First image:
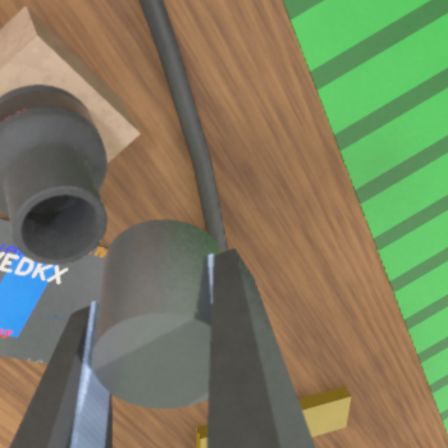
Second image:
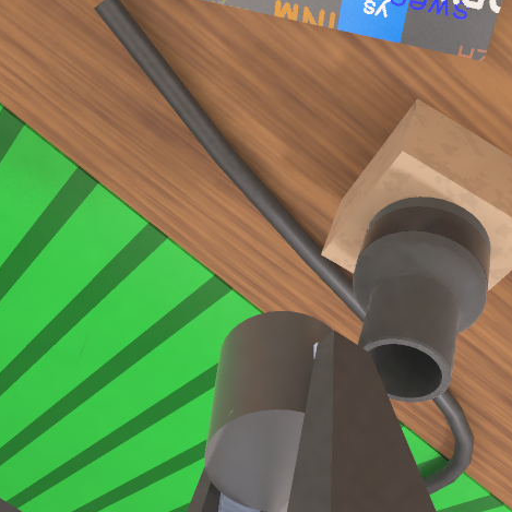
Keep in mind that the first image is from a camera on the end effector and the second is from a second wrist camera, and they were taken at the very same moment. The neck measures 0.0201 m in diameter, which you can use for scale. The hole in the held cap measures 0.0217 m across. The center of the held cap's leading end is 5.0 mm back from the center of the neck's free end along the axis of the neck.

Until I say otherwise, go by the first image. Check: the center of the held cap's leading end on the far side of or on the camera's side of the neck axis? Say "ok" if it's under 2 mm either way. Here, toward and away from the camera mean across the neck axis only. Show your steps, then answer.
The first image: leading end at (164, 265), neck at (60, 228)
The second image: leading end at (283, 360), neck at (401, 371)
Let g be the gap along the axis, d the offset away from the first image's camera, and s the offset to the right in the first image
s ≈ 17.8 mm
In the first image it looks 14.0 mm out along the axis: 0.59 g + 0.8 d - 0.09 s = 14.0
In the second image it looks 3.3 mm out along the axis: 0.77 g - 0.49 d + 0.4 s = 3.3
Solving: g = 5.1 mm, d = 15.8 mm
Answer: far side

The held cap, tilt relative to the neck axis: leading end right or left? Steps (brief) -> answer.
Leading end at (164, 265)
20 mm back along its center line: (163, 336)
If it were straight, that would be at (193, 330)
The difference has a component of 30.8 px left
At about 5.19 px/mm, that's 30.8 / 5.19 = 5.9 mm
Its back end leans asin(5.9 / 20) = 17° that way, so its leading end points right
Answer: right
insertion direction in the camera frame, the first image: [-0.28, -0.48, 0.83]
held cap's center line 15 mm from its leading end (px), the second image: (281, 414)
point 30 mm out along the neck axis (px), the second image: (374, 503)
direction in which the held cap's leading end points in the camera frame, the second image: [0.02, -0.53, 0.85]
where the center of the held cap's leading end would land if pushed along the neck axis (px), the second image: (289, 342)
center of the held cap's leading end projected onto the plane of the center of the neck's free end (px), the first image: (157, 251)

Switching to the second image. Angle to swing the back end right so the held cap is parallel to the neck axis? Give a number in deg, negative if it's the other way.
-13

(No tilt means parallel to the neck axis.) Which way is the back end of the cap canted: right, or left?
It's canted right.
